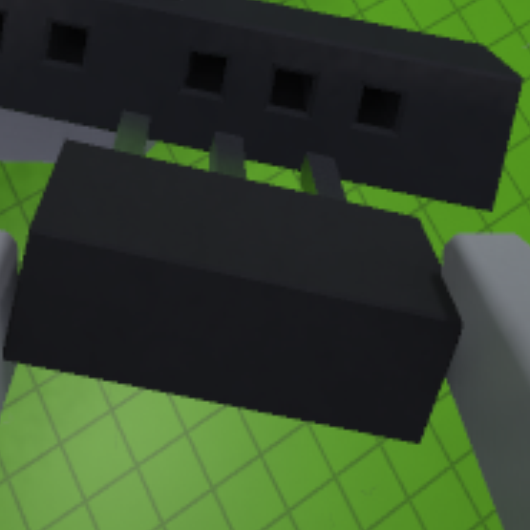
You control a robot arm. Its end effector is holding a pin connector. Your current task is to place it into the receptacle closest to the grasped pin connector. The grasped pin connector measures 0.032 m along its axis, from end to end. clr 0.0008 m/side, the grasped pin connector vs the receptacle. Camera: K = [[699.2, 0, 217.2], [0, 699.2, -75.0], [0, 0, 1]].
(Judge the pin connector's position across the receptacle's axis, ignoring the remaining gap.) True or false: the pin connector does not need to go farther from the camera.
True
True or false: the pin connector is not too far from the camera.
False
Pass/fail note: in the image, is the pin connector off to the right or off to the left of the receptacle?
Off to the left
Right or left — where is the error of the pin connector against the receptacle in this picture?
Left
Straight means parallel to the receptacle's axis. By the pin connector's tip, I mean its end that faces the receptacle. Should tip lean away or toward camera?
away
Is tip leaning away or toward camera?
toward
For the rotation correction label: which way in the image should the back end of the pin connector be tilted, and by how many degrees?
Left, 5°
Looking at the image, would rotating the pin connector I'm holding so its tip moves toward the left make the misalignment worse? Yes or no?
Yes
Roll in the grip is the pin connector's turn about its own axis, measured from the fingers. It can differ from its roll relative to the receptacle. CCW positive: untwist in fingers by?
+13°
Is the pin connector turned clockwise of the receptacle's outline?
Yes.
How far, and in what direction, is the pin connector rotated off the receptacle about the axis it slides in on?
4 degrees clockwise
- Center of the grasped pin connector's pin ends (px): (225, 146)
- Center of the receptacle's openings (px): (291, 91)
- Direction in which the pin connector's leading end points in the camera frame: [-0.01, -0.21, 0.98]
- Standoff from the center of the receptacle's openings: 7 mm
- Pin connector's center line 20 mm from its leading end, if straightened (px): (212, 226)
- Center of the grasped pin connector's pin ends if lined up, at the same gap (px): (293, 108)
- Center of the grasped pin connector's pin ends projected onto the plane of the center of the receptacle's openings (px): (228, 127)
